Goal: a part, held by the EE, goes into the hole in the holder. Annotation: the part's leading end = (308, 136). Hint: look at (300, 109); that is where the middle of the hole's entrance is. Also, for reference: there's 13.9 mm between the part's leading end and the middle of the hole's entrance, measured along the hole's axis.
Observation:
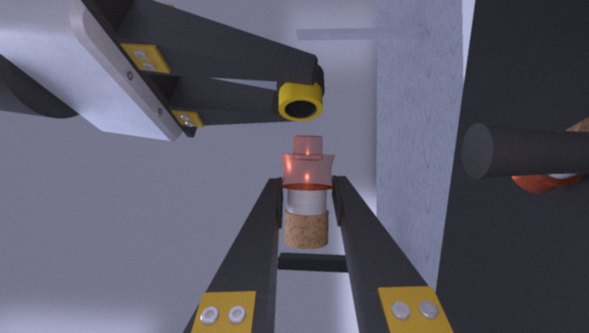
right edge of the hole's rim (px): (315, 109)
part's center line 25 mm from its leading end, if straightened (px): (309, 178)
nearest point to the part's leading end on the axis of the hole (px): (301, 131)
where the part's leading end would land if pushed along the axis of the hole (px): (307, 114)

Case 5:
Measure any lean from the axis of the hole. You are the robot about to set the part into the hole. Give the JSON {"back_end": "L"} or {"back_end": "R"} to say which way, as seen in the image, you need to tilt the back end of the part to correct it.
{"back_end": "R"}

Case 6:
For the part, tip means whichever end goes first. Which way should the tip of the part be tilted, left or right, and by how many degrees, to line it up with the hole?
Left, 2 degrees

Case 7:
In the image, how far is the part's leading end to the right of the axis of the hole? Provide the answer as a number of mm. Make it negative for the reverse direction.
4

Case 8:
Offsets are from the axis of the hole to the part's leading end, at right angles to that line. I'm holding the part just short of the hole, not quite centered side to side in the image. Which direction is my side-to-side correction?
Leftward.

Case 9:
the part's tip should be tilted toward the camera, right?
no

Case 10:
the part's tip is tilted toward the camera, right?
yes

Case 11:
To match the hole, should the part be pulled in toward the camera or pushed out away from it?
Pulled in

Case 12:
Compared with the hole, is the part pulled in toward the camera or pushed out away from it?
Pushed out
